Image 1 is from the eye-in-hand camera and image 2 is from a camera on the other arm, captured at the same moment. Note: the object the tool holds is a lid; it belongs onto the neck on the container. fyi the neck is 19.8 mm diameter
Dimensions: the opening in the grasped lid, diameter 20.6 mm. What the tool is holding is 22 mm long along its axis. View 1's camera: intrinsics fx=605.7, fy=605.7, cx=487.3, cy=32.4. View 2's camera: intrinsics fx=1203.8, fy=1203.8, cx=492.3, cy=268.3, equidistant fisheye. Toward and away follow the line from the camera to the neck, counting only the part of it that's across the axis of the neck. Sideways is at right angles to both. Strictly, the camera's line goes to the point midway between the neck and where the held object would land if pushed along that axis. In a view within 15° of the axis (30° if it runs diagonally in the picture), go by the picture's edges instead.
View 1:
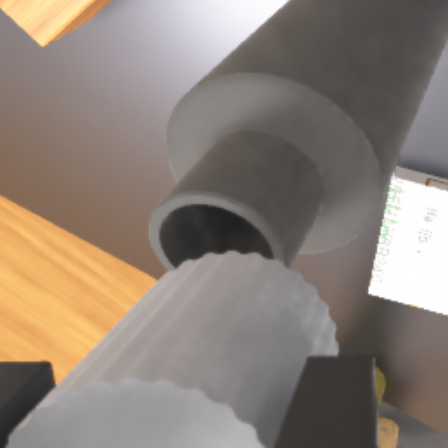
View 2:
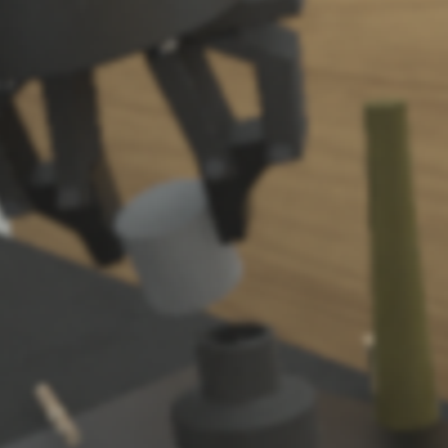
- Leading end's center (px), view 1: x=234, y=348
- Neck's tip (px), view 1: x=216, y=250
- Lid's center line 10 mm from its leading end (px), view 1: x=199, y=410
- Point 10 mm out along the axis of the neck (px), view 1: x=173, y=312
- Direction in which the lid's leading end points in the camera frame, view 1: [-0.05, -0.10, 0.99]
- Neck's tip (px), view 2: x=234, y=333
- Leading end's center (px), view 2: x=195, y=283
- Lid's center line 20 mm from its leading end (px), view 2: x=166, y=214
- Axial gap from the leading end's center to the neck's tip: 12.3 mm
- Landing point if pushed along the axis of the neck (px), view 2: x=201, y=331
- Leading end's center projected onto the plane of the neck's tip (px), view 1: x=279, y=267
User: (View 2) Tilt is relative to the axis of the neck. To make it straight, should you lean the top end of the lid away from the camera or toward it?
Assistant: away
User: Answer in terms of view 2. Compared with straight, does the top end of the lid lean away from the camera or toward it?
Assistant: toward
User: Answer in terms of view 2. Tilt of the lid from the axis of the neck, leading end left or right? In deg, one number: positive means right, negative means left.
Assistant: 14
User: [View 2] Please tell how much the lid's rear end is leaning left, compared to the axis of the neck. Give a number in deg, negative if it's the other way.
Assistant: 14
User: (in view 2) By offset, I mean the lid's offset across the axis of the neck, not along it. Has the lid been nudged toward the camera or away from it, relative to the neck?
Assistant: Away from it
